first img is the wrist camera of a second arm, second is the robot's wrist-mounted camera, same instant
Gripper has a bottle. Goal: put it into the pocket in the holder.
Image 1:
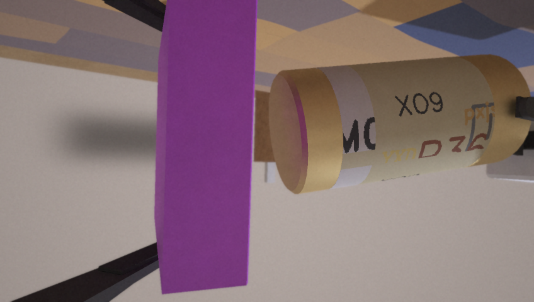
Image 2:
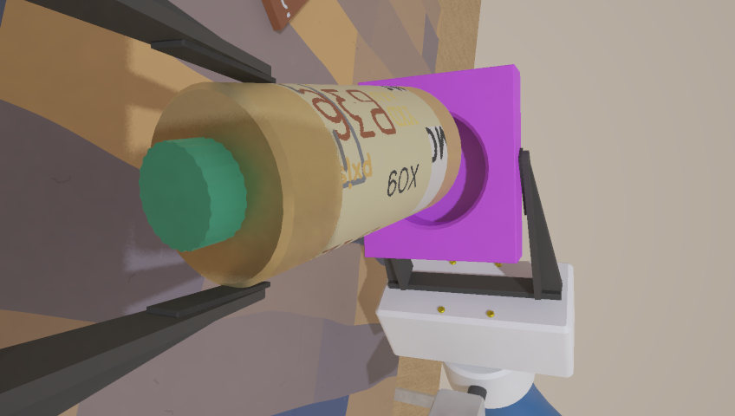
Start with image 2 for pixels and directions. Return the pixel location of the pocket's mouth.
(427,169)

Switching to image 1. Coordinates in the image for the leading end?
(282,133)

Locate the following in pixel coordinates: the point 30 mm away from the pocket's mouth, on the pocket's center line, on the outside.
(285,135)

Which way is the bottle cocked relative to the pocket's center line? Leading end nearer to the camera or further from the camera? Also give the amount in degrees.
6° further

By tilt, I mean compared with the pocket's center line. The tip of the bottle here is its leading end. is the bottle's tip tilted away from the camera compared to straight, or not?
yes

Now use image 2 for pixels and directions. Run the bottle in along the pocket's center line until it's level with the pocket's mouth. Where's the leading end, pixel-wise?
(425,151)

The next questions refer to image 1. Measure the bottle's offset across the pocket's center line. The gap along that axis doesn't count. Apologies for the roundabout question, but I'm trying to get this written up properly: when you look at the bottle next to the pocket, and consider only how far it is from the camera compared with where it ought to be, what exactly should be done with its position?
Move it closer to the camera

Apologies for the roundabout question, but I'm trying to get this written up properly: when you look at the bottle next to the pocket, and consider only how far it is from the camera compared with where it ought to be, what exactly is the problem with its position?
It's too far from the camera

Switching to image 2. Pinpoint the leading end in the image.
(404,150)

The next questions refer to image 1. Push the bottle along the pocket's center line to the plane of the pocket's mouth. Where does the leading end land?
(216,130)

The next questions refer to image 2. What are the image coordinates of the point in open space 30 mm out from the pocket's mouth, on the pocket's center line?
(408,170)

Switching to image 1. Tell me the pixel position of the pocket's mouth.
(220,132)

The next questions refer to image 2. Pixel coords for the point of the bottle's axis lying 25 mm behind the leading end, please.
(377,155)

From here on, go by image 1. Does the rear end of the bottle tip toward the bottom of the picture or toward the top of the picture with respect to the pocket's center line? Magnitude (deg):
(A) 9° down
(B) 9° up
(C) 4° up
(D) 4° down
B

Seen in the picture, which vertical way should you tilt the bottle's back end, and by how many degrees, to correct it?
Down, 9°

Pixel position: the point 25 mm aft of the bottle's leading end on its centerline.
(330,127)

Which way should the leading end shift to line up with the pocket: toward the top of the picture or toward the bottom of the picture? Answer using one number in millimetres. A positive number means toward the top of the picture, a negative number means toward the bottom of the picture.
-0.7
